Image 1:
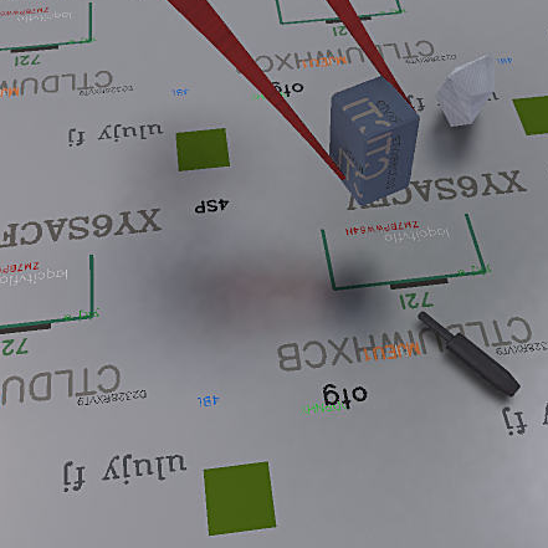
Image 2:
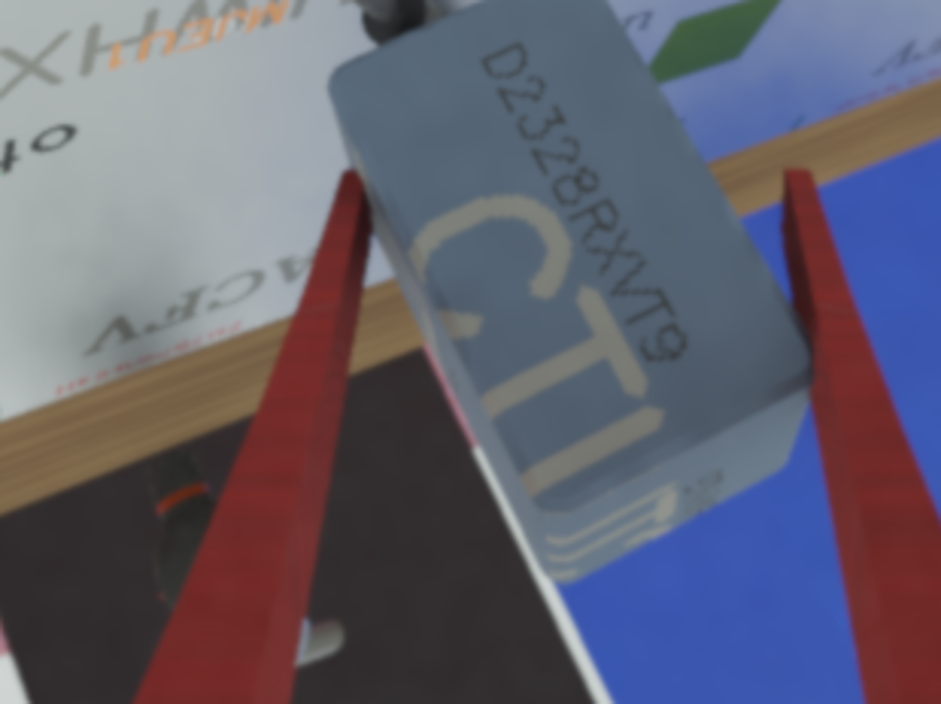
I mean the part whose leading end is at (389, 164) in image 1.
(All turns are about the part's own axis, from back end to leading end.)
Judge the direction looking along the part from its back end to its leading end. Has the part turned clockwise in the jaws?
no
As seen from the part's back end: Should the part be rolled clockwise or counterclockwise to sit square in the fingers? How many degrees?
clockwise, 28 degrees
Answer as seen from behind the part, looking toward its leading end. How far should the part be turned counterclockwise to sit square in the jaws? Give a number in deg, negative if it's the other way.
-28
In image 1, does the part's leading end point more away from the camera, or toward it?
toward
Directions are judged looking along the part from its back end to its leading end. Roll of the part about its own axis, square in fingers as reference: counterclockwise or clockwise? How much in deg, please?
counterclockwise, 28 degrees
